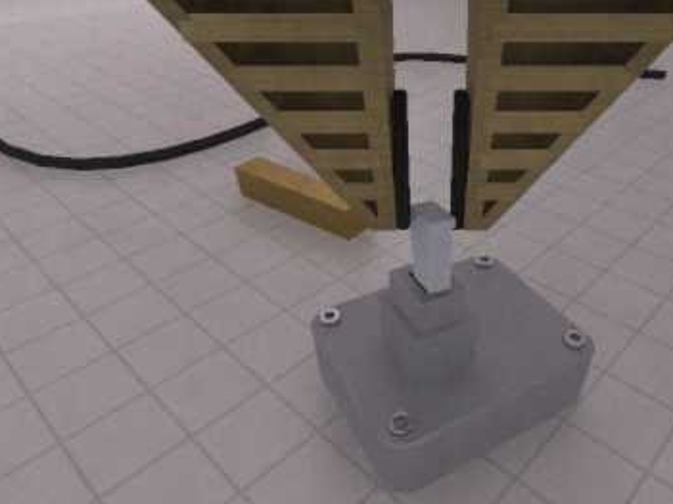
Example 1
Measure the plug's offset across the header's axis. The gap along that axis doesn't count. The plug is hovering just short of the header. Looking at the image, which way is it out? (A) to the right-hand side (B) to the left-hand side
A

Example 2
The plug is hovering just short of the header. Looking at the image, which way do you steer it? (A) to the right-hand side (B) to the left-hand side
B

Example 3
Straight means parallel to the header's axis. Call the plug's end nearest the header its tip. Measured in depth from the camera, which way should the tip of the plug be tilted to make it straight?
Away from the camera

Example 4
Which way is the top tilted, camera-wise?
Away from the camera.

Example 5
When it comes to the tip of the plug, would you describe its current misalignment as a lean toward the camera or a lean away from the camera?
Toward

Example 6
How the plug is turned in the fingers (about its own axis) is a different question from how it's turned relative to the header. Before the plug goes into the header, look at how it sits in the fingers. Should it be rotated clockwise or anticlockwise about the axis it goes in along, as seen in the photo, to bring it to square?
It should be rotated clockwise.

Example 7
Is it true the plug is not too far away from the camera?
Yes

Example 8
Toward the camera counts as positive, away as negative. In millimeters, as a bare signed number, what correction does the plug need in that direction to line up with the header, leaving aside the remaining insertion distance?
-1.9

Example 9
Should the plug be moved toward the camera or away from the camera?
away from the camera
